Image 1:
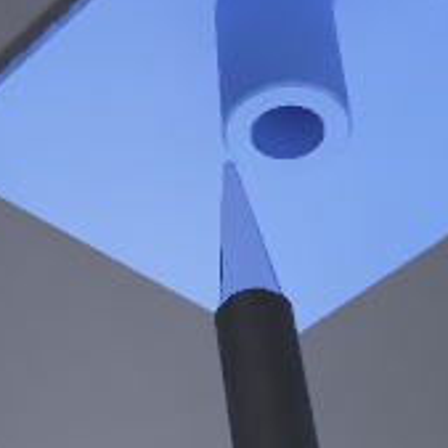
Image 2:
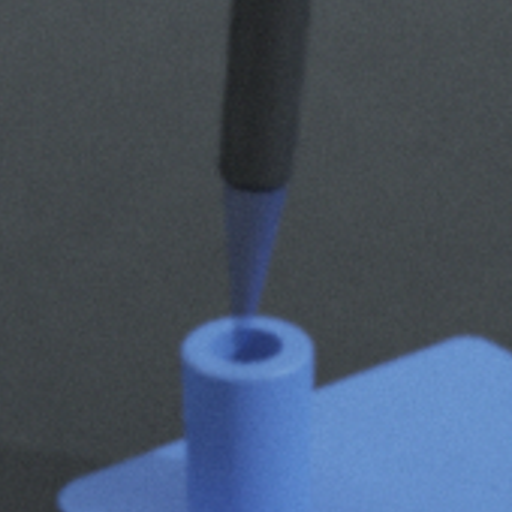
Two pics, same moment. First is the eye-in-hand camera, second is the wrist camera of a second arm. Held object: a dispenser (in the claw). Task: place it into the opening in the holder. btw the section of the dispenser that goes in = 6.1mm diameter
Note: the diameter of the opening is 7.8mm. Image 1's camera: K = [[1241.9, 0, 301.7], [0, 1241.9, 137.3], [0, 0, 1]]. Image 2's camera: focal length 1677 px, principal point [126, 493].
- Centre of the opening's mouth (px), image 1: [287, 133]
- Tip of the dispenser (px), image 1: [228, 164]
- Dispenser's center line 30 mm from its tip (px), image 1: [273, 431]
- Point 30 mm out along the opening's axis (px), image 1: [316, 374]
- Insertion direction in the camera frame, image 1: [-0.09, -0.69, 0.71]
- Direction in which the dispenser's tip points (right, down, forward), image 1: [-0.16, -0.75, 0.64]
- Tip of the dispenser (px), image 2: [240, 344]
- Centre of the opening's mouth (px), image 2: [246, 345]
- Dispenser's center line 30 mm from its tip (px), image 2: [267, 46]
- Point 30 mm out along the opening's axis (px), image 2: [241, 66]
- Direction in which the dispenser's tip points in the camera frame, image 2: [-0.05, 0.86, 0.50]
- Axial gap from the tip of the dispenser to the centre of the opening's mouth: 4 mm
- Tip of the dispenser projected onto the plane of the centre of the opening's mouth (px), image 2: [240, 375]
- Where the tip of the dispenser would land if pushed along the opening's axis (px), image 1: [227, 139]
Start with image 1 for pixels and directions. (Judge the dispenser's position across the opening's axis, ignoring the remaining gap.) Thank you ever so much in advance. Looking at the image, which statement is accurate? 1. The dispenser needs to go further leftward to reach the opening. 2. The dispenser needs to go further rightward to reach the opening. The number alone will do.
2
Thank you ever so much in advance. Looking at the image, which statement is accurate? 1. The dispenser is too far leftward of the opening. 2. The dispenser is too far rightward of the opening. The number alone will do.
1
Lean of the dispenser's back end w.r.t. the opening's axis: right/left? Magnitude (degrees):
Right, 4°
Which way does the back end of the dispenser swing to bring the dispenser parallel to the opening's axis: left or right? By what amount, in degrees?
Left, 4°
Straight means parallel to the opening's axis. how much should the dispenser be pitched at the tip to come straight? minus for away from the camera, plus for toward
-5°
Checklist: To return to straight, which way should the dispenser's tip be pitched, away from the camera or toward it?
The tip should be pitched 5° away from the camera.
